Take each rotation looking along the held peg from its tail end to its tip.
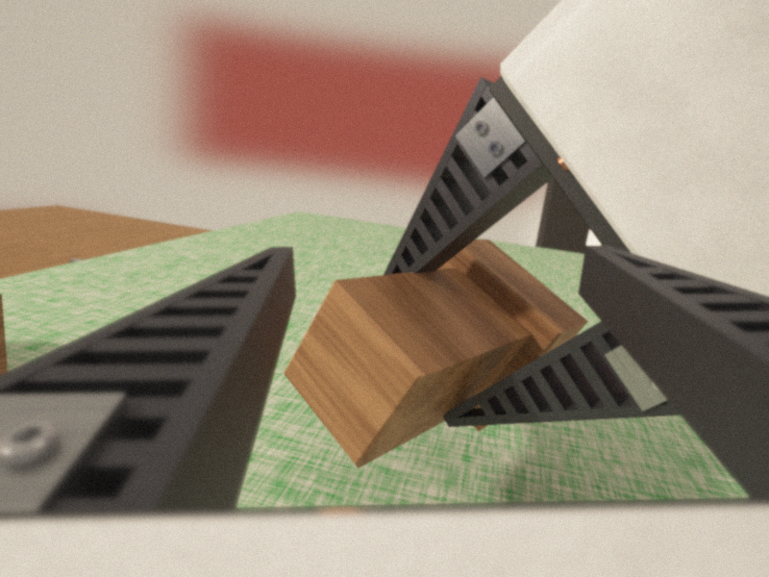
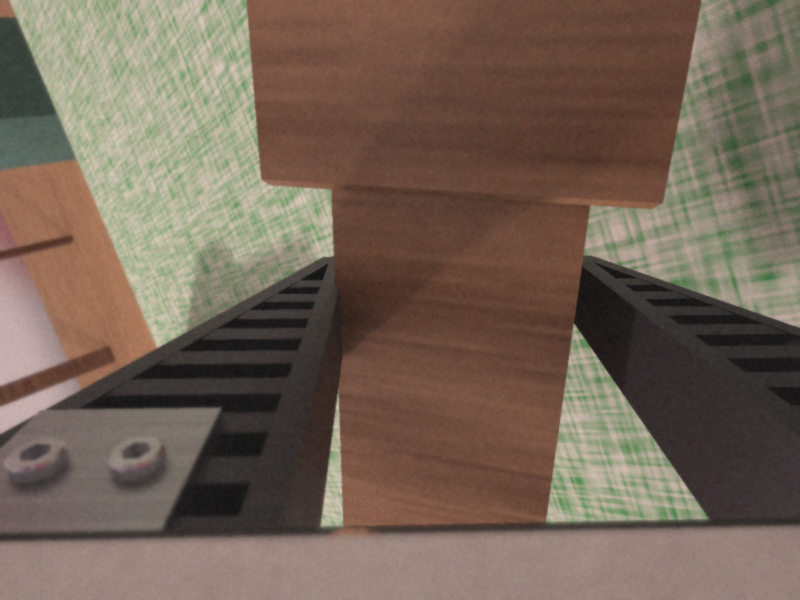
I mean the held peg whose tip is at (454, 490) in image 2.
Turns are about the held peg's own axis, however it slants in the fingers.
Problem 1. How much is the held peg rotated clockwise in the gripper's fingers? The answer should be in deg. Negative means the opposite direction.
17
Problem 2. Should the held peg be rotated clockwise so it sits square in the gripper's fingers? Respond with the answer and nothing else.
No
